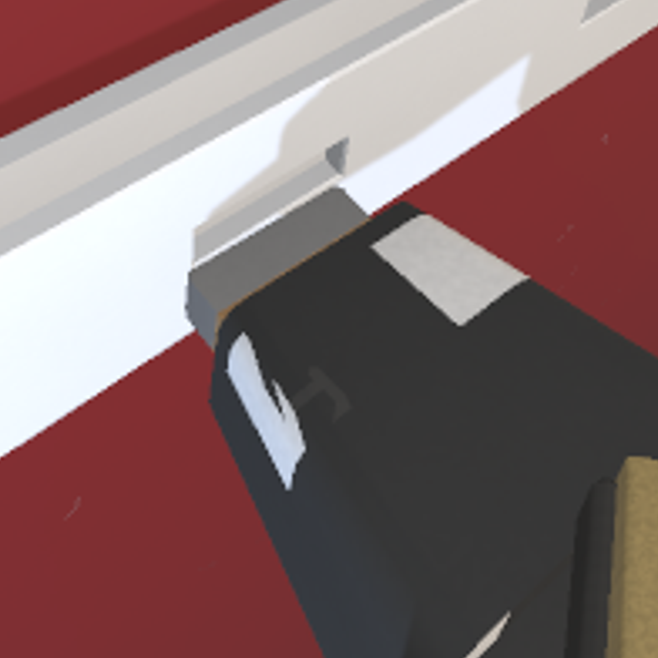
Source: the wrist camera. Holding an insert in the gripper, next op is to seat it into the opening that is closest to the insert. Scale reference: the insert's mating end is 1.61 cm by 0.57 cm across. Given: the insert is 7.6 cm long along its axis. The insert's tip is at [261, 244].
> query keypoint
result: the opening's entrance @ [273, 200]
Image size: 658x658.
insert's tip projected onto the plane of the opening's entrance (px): [242, 221]

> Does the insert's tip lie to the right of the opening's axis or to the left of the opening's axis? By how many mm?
3.2 mm left

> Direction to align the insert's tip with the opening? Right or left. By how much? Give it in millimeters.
3.2 mm right

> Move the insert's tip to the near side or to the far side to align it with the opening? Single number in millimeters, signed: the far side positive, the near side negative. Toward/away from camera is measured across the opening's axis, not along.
1.0

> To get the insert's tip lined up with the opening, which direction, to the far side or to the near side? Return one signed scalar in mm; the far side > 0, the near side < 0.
1.0

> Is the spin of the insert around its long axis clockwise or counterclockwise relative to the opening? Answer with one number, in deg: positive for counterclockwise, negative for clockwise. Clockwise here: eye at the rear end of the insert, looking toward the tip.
-3

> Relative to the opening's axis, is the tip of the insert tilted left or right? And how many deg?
0 degrees
